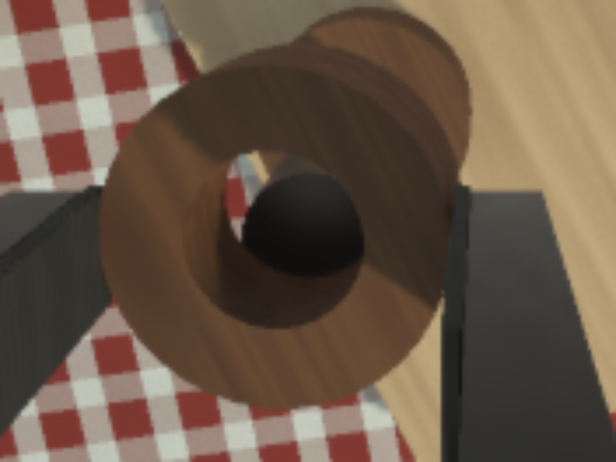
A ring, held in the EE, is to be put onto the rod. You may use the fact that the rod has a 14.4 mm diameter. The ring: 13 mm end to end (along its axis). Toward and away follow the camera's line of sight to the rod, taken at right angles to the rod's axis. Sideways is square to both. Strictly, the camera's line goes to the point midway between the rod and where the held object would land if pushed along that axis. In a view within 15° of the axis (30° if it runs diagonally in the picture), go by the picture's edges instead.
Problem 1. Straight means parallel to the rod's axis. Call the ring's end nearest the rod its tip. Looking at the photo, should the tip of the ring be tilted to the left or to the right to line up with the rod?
To the left.
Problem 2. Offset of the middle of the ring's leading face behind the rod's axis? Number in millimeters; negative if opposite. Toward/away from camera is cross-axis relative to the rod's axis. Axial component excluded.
-5
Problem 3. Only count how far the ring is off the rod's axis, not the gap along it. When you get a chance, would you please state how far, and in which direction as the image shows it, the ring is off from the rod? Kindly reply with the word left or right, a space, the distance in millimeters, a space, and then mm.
left 2 mm
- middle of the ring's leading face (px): [305, 199]
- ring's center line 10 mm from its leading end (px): [280, 231]
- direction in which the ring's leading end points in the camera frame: [0.07, -0.15, 0.99]
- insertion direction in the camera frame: [0.00, -0.18, 0.98]
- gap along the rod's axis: 2 mm
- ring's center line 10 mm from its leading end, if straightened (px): [287, 234]
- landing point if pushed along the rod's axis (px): [309, 192]
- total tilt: 4°
